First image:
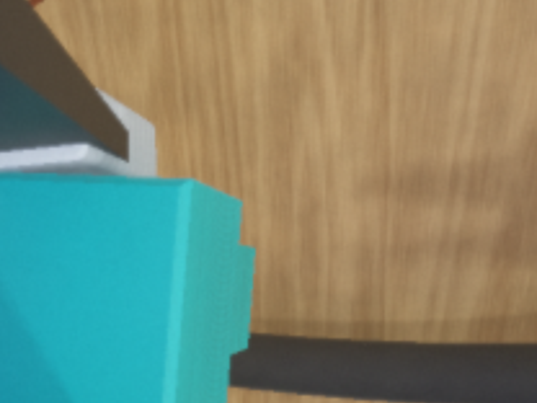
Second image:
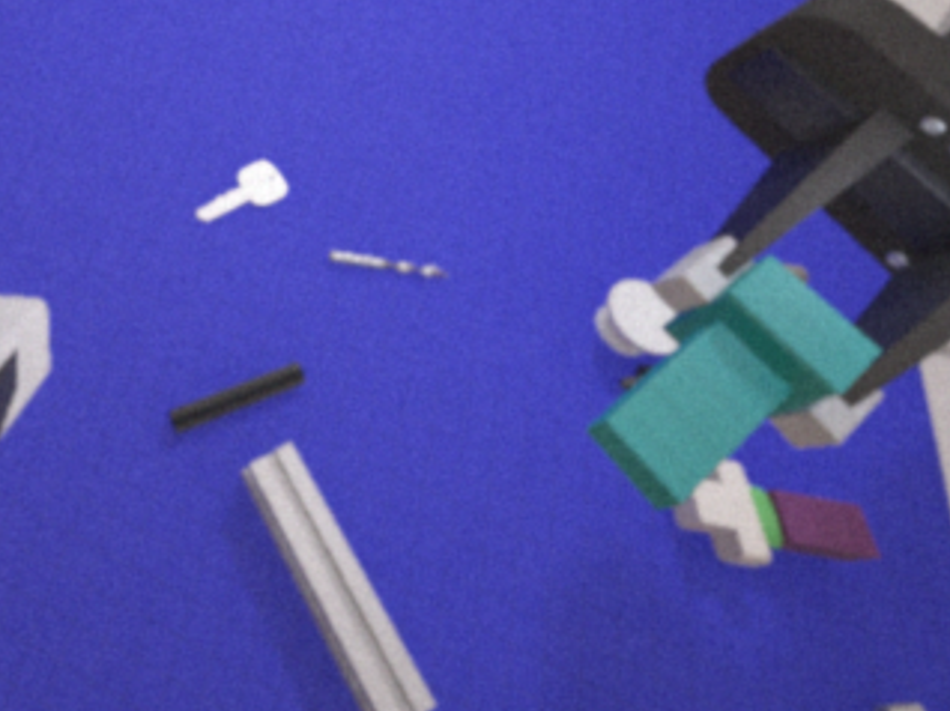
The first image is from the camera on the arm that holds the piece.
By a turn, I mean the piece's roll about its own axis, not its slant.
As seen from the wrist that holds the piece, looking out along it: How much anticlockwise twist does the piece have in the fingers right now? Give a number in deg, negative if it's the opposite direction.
-7
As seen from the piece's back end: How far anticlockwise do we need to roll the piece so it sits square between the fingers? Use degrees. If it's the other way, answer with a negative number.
7
